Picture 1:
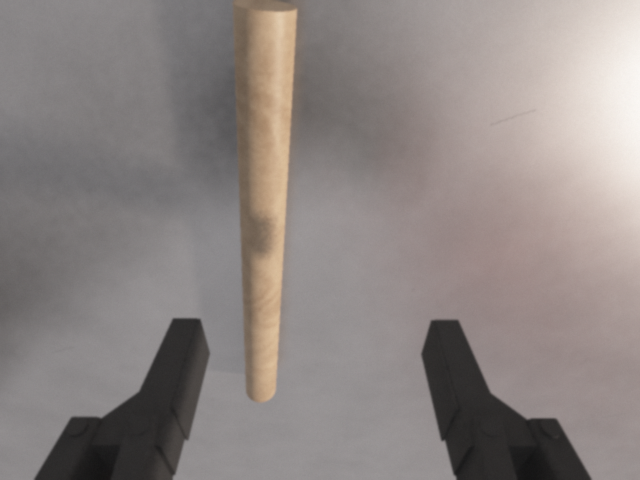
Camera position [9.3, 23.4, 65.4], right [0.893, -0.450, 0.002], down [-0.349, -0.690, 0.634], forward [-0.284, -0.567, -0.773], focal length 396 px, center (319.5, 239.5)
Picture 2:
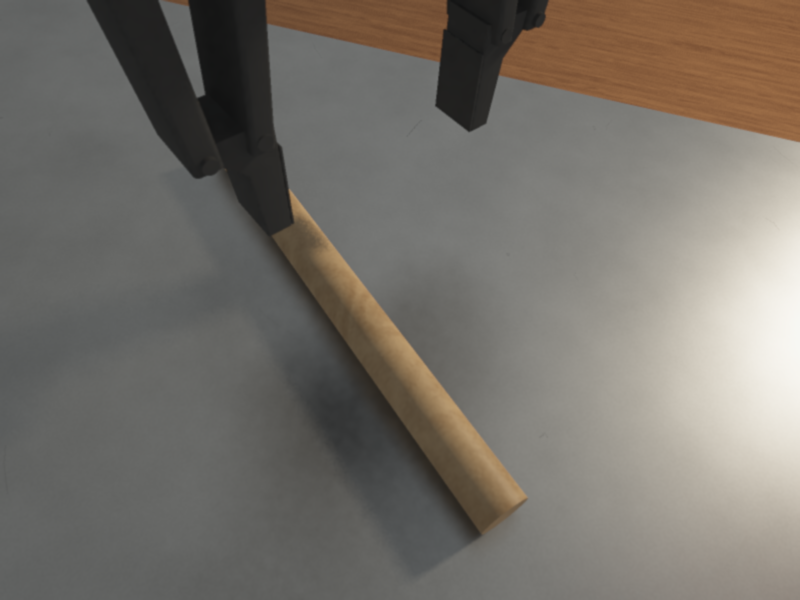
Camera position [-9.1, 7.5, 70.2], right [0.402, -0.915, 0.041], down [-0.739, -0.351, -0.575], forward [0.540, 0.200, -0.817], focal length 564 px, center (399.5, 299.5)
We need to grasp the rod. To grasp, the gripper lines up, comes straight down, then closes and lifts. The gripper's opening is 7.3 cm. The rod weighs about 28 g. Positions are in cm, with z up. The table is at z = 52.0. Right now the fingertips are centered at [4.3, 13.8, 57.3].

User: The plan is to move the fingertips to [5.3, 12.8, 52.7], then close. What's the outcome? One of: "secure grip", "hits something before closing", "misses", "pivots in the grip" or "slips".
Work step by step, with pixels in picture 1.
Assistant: Open fingertips: [261, 255] and [430, 256]
Their height above the table: 0.7 cm
Way in: a finger hits the rod at [259, 288].
Answer: hits something before closing
